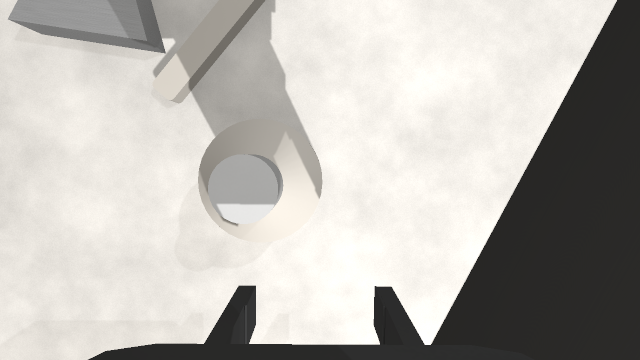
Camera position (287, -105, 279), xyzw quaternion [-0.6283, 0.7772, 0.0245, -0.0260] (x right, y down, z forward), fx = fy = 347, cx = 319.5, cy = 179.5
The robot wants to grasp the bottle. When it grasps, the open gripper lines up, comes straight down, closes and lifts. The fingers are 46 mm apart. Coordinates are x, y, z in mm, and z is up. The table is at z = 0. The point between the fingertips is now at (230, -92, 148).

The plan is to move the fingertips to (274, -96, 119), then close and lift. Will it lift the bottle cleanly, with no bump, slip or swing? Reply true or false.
false
